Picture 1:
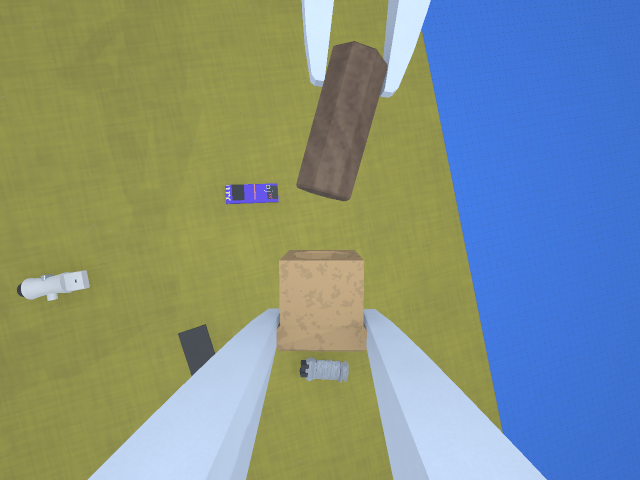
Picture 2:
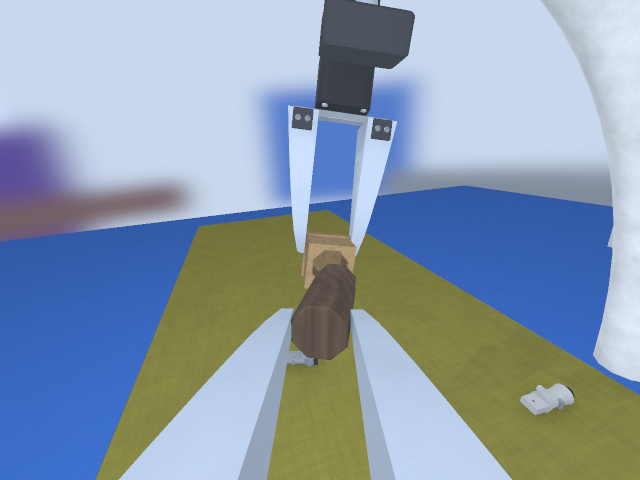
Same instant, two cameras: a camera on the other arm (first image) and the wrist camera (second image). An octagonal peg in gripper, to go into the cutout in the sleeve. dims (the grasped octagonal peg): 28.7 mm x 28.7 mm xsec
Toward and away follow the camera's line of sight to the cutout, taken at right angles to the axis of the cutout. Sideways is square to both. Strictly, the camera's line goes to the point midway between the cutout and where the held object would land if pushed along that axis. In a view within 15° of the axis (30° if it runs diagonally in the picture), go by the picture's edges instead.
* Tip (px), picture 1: [321, 194]
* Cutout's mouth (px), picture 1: [321, 254]
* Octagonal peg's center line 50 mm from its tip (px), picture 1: [347, 100]
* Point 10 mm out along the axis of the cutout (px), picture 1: [321, 236]
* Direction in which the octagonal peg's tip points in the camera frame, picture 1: [-0.27, 0.96, 0.07]
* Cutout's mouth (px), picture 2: [330, 268]
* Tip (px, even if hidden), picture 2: [336, 282]
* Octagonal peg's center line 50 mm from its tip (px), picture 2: [325, 314]
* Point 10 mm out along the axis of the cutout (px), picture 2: [331, 272]
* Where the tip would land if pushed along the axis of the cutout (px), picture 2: [330, 268]
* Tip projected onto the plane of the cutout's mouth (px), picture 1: [321, 254]
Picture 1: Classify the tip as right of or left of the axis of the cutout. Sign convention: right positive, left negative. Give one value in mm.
0.0
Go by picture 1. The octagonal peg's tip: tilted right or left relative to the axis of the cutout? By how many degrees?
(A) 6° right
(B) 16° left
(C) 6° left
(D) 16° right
B
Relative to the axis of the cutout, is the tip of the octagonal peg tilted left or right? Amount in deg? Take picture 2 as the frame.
Right, 14°
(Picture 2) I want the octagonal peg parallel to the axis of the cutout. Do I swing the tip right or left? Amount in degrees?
Left, 14°
